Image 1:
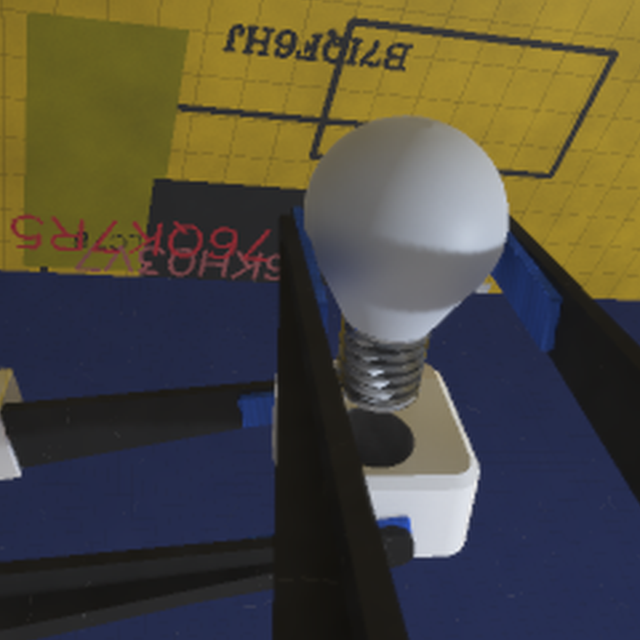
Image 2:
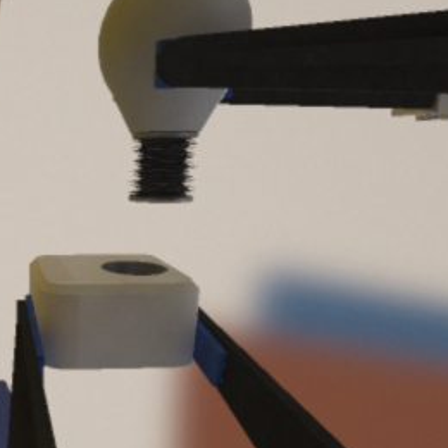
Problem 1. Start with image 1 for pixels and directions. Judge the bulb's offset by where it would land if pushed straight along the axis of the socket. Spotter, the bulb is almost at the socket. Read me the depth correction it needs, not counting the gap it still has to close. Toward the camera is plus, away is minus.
-5.5 mm

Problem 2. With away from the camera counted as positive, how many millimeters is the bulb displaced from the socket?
-5.5 mm

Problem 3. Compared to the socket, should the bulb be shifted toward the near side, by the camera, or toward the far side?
Toward the far side, 5.5 mm.
